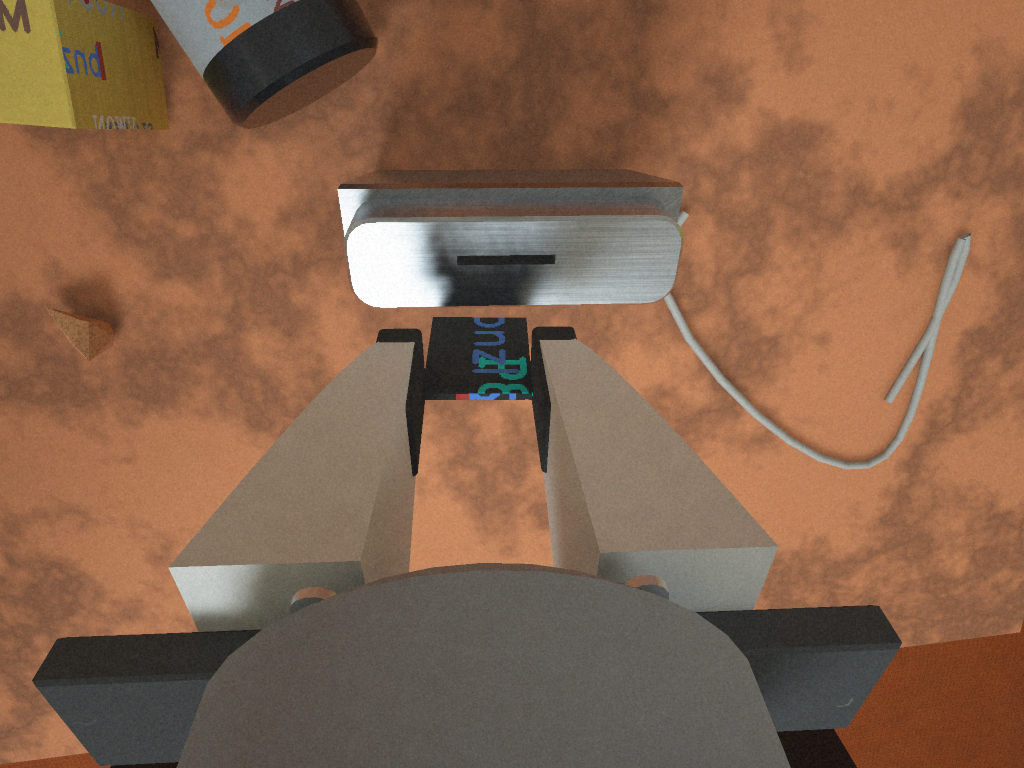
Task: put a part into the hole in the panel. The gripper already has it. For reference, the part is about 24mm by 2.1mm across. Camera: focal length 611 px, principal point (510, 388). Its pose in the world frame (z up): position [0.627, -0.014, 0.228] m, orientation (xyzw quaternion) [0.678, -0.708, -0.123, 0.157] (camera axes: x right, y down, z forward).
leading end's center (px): (479, 320)
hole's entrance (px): (506, 260)
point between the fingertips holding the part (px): (477, 360)
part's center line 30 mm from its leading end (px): (477, 391)
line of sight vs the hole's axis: 23°
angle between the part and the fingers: 3°
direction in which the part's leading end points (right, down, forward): [-0.03, -0.61, 0.80]
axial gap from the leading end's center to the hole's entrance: 2.2 mm
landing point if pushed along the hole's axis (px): (479, 316)

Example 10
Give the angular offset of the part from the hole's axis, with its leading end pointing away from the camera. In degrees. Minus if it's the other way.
-2

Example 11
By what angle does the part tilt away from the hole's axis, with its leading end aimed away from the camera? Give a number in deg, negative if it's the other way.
-2

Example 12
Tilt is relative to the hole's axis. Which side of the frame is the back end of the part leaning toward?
Left

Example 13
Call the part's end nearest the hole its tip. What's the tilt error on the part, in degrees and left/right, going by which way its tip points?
2° right

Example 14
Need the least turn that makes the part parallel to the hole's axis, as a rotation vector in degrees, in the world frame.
[2, 2, 0]

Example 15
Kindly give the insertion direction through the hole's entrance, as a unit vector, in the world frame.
[0.21, -0.01, -0.98]

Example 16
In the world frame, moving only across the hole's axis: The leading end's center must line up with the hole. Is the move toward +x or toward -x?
+x

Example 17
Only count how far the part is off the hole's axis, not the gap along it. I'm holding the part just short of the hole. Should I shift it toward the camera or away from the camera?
I should shift it toward the camera.

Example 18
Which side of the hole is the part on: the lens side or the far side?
the far side

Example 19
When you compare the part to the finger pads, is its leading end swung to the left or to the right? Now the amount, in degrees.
right, 2°

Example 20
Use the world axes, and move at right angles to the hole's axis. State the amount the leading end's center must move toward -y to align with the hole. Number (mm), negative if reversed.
+7.3

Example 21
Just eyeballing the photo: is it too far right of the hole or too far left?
It's too far left.
